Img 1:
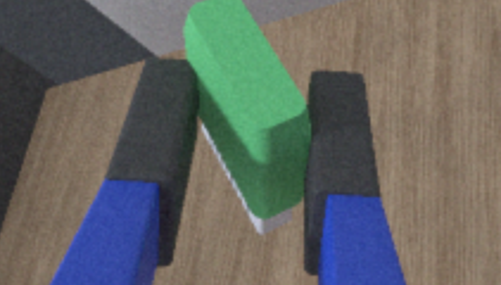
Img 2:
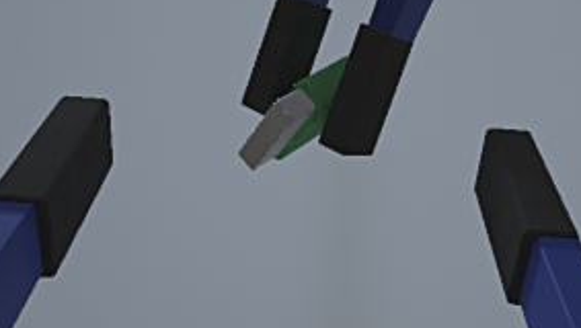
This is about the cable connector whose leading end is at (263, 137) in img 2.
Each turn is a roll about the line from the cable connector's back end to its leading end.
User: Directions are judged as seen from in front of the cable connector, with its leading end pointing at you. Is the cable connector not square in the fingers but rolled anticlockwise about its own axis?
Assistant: no
